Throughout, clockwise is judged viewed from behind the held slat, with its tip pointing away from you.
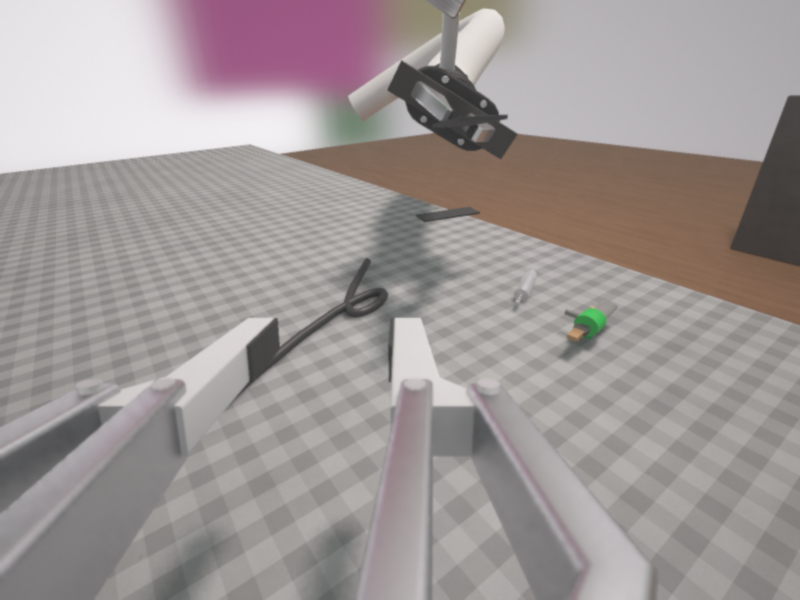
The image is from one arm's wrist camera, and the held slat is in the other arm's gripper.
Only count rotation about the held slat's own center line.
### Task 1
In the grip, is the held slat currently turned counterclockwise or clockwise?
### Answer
Clockwise
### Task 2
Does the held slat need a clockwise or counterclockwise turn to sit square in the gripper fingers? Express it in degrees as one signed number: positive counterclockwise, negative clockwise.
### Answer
31
